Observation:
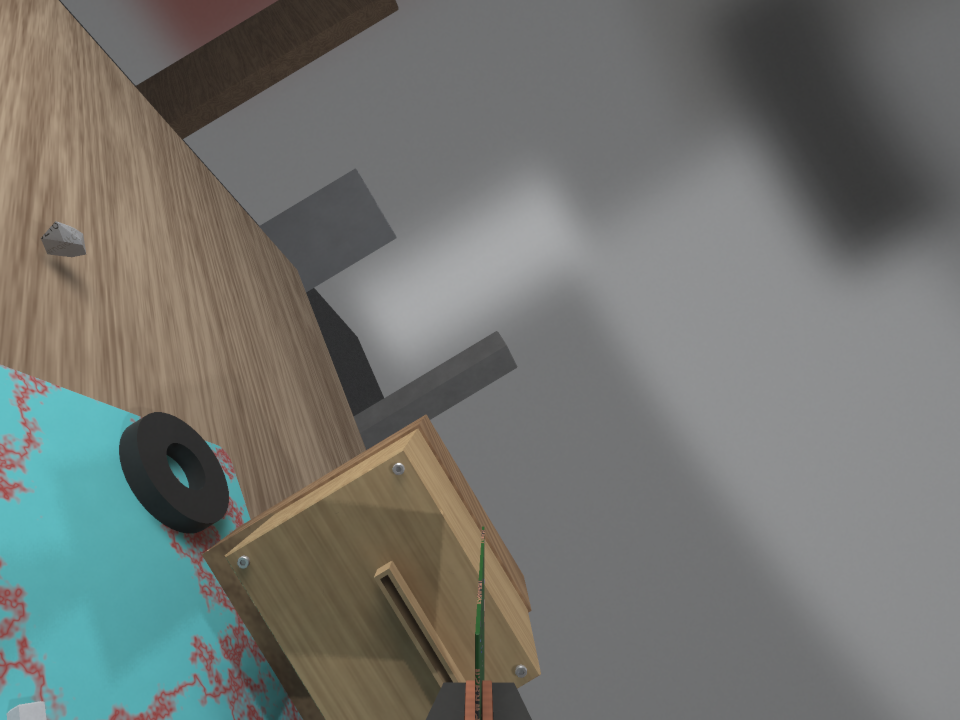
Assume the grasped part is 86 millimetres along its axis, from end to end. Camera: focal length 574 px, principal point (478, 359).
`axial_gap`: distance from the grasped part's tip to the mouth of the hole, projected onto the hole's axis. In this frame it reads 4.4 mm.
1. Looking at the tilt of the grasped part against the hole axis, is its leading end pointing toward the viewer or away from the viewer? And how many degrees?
Away, 3.2°

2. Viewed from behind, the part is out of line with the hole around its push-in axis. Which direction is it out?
Clockwise

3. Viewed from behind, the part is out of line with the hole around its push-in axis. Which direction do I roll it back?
Counterclockwise

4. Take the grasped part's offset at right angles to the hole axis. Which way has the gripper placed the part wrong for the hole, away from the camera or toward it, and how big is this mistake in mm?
Toward the camera, 17.3 mm.

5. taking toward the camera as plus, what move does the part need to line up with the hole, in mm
-17.3 mm

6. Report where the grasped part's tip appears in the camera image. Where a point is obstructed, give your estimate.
(483, 605)

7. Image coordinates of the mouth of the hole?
(424, 644)

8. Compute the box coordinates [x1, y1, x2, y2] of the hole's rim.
[379, 574, 469, 713]

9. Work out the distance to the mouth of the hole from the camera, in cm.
22.8 cm

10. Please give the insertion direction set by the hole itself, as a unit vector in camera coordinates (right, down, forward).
[-0.01, -0.02, 1.00]

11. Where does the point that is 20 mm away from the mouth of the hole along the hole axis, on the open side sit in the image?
(419, 676)

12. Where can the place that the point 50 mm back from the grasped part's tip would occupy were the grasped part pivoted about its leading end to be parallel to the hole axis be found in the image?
(486, 690)

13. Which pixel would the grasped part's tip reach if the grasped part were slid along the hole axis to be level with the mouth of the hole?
(483, 599)
